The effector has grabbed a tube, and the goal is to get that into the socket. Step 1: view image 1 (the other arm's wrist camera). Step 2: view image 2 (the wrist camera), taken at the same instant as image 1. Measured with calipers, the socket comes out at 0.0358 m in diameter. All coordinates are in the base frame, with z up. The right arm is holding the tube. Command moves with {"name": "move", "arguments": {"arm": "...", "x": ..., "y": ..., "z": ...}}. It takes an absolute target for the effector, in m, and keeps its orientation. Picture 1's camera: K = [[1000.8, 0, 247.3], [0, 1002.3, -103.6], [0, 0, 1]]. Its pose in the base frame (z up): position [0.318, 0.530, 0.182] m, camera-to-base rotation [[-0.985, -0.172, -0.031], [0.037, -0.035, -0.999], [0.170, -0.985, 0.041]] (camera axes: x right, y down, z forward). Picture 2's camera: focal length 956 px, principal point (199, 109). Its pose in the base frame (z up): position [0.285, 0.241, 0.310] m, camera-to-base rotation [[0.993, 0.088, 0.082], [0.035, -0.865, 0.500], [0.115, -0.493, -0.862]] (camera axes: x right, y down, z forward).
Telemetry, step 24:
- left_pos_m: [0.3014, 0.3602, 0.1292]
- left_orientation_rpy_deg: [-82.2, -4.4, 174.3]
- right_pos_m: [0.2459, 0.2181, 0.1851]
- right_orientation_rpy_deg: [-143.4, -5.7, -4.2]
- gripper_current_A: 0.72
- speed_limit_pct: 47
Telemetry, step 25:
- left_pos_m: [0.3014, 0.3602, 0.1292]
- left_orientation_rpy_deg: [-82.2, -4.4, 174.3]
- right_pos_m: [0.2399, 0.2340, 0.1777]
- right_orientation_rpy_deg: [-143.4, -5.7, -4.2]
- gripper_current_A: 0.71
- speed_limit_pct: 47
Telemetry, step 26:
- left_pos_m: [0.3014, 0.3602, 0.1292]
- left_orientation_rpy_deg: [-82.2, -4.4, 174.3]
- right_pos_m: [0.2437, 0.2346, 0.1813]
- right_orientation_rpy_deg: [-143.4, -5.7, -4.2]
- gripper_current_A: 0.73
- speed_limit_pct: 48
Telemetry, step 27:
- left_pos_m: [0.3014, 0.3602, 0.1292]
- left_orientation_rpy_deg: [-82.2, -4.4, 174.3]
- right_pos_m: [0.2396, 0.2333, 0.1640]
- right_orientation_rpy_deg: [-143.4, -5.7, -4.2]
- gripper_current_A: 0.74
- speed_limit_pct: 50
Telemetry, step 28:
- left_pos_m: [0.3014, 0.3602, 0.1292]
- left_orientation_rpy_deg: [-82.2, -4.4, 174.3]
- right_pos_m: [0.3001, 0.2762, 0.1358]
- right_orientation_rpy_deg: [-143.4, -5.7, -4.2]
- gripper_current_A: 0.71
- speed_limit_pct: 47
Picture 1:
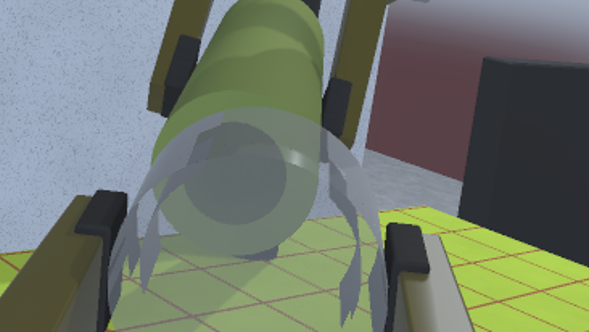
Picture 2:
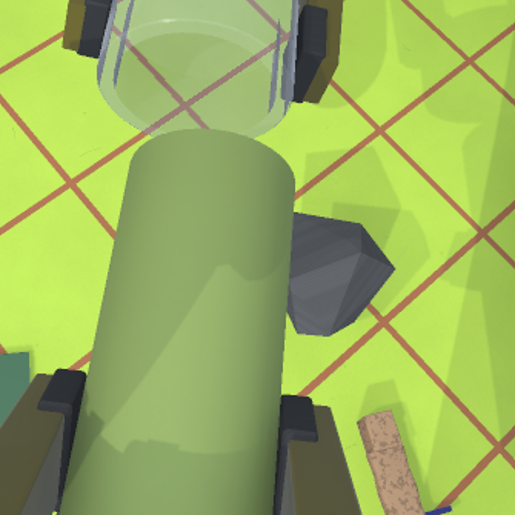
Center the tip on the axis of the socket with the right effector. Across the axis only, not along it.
{"name": "move", "arguments": {"arm": "right", "x": 0.2938, "y": 0.2768, "z": 0.1359}}
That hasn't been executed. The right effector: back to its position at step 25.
{"name": "move", "arguments": {"arm": "right", "x": 0.2399, "y": 0.2340, "z": 0.1777}}
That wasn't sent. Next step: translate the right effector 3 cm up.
{"name": "move", "arguments": {"arm": "right", "x": 0.3001, "y": 0.2762, "z": 0.1658}}
